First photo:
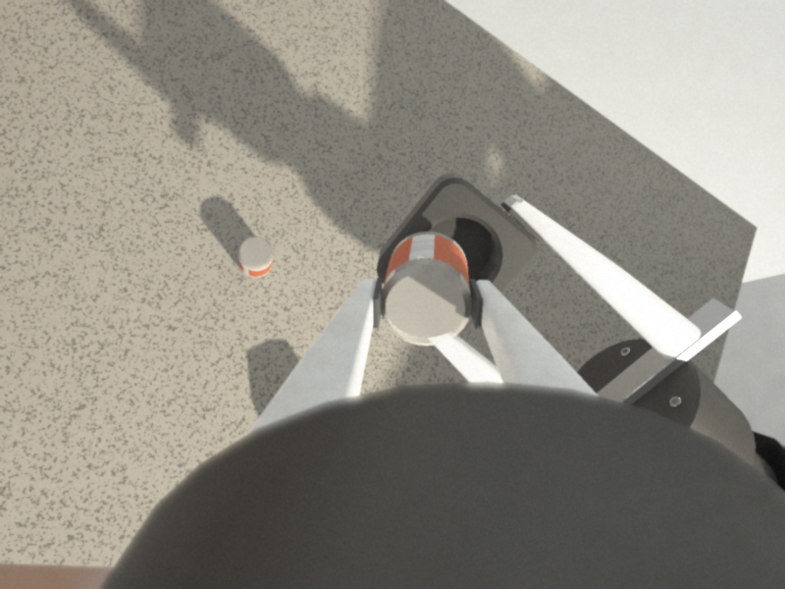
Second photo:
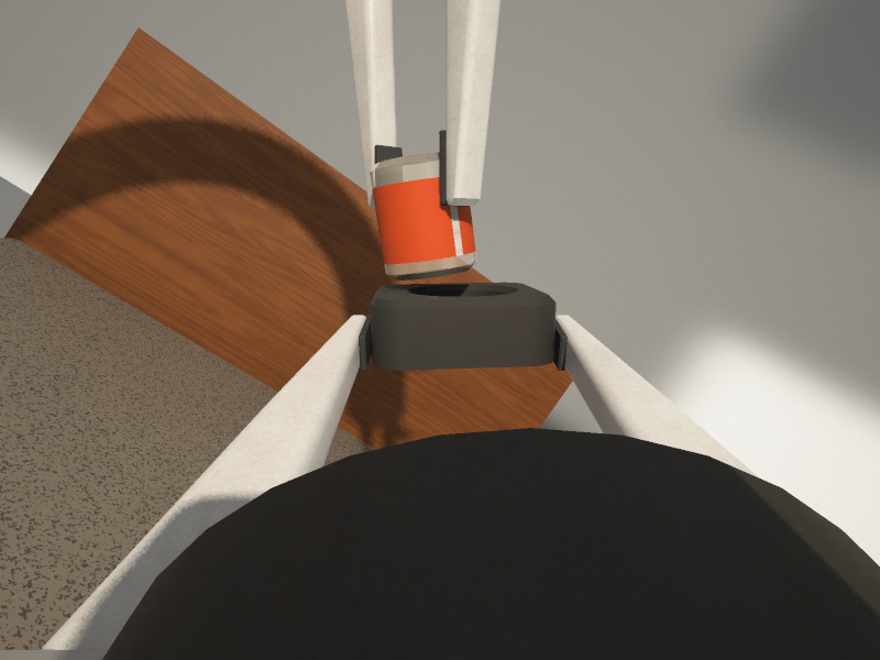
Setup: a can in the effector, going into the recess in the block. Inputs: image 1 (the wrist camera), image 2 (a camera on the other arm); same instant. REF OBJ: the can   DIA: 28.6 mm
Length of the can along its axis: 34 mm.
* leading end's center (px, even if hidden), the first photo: [428, 266]
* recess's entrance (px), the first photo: [458, 257]
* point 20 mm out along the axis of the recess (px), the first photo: [463, 273]
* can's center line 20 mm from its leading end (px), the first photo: [426, 289]
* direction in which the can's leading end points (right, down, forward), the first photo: [0.10, -0.44, 0.89]
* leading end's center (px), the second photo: [432, 273]
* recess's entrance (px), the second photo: [462, 289]
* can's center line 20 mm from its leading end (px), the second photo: [423, 208]
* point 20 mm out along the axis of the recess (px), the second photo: [462, 221]
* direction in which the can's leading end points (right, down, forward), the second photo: [0.13, 0.97, 0.21]
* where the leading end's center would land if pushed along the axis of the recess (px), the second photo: [432, 287]
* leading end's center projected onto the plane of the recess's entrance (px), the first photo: [427, 262]
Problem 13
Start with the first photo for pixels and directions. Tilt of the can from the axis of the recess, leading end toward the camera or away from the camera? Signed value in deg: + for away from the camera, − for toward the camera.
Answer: -5
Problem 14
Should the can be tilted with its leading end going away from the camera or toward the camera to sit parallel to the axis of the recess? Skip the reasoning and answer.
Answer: away
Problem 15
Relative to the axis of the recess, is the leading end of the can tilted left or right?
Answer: right
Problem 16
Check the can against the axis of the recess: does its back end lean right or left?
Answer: left
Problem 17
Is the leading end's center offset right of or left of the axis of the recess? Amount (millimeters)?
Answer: 11.6 mm left
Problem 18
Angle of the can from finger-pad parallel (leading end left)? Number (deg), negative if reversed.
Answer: -4
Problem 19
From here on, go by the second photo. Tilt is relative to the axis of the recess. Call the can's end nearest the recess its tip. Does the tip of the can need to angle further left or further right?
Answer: Further left
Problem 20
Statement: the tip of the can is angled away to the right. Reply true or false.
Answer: true
